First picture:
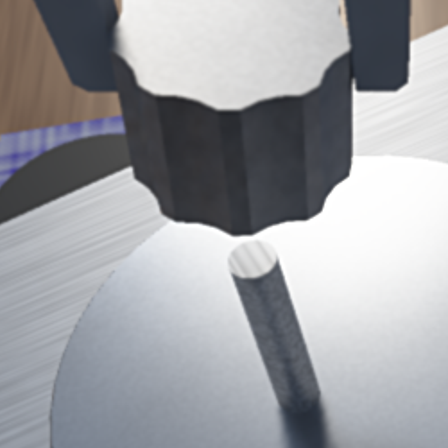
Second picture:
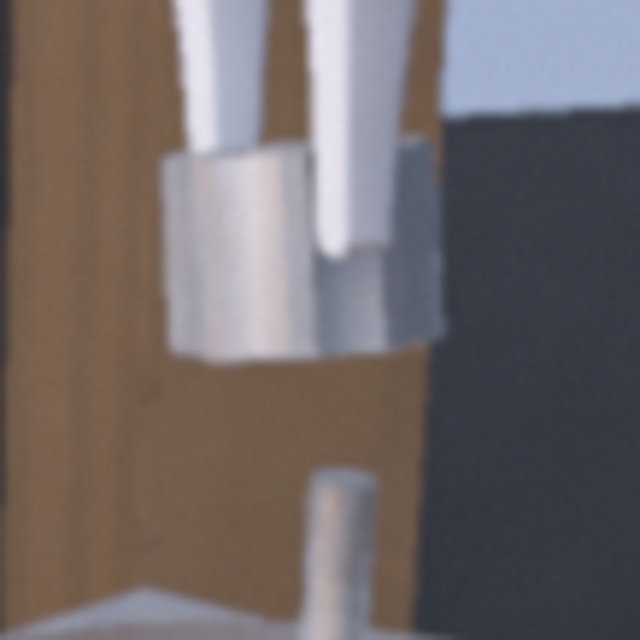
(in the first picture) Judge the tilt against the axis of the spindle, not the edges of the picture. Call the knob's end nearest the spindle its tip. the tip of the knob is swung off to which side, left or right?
left
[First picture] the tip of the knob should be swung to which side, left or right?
right
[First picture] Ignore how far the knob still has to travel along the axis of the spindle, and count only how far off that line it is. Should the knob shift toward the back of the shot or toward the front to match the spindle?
Toward the front
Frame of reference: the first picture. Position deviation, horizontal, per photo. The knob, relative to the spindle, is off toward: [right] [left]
Right
